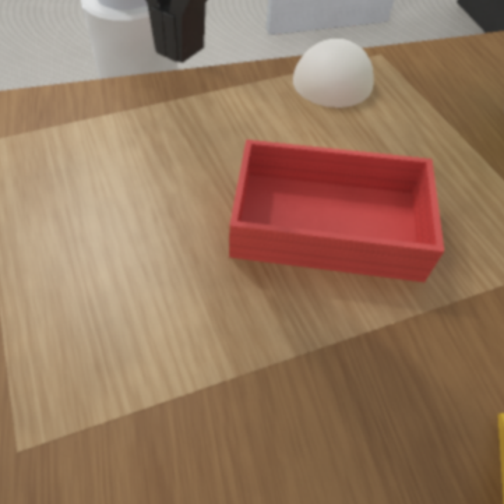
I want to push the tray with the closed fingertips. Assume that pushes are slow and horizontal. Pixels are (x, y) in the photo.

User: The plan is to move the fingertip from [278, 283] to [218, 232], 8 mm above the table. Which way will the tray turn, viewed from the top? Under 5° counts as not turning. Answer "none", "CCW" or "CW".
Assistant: CW
